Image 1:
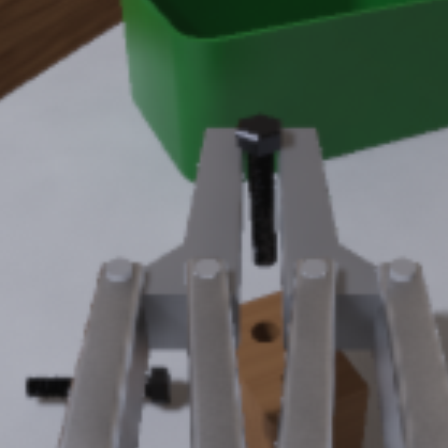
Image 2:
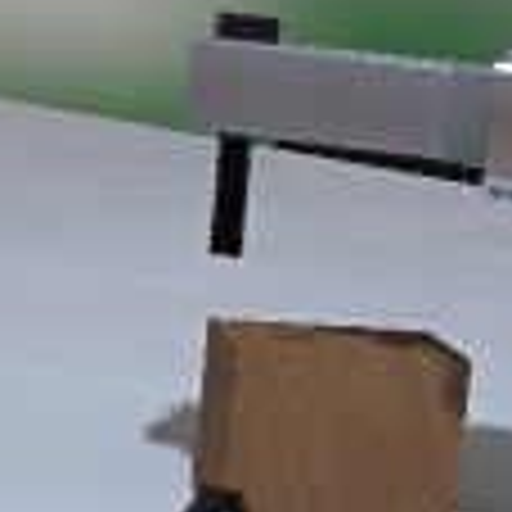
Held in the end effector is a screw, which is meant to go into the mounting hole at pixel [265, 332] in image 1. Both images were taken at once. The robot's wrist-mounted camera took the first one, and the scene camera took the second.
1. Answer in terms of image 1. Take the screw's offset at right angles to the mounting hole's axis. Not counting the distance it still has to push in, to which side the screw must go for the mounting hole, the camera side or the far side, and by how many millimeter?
To the camera side, 12.6 mm.
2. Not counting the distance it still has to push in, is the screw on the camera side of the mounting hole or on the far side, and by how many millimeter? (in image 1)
On the far side, 12.6 mm.
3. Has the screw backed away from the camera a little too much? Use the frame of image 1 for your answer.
Yes
